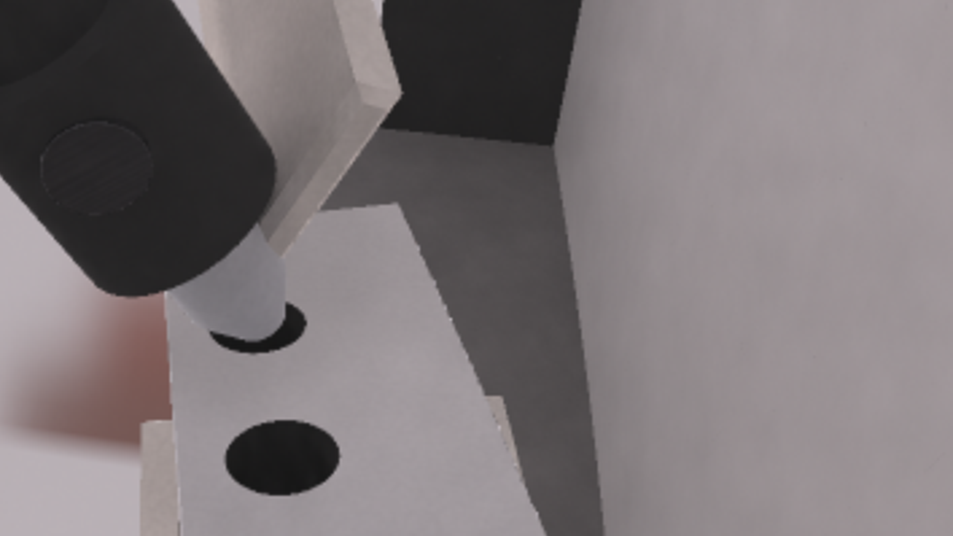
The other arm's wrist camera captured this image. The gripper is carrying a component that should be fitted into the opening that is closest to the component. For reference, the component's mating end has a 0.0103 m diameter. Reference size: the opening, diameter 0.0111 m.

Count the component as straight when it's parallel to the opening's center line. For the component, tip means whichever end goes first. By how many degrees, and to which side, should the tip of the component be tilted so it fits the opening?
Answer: 24.6° to the left
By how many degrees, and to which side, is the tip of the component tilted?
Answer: 24.6° to the right
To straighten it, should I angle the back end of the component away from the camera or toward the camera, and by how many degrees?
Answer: Away from the camera, 12.5 degrees
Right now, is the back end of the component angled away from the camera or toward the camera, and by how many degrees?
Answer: Toward the camera, 12.5 degrees
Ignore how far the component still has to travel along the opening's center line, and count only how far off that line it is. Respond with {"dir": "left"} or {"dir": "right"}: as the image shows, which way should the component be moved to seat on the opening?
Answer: {"dir": "right"}
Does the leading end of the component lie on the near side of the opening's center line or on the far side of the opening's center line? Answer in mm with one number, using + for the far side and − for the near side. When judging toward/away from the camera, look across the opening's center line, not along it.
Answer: 5.7
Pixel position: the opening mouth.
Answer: [282, 456]
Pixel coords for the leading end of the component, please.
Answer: [261, 319]
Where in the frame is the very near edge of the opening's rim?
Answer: [285, 495]
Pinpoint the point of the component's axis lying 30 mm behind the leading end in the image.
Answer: [86, 89]
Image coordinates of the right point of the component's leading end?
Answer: [285, 309]
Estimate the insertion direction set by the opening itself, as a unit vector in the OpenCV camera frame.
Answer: [0.07, 0.89, 0.46]
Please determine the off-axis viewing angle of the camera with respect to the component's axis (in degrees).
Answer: 48.8 deg
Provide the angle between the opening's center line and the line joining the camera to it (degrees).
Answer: 48.8 deg
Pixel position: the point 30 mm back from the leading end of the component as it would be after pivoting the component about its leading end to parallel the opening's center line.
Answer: [240, 14]
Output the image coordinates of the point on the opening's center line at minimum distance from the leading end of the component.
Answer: [276, 353]
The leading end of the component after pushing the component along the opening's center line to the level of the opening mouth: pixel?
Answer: [268, 420]
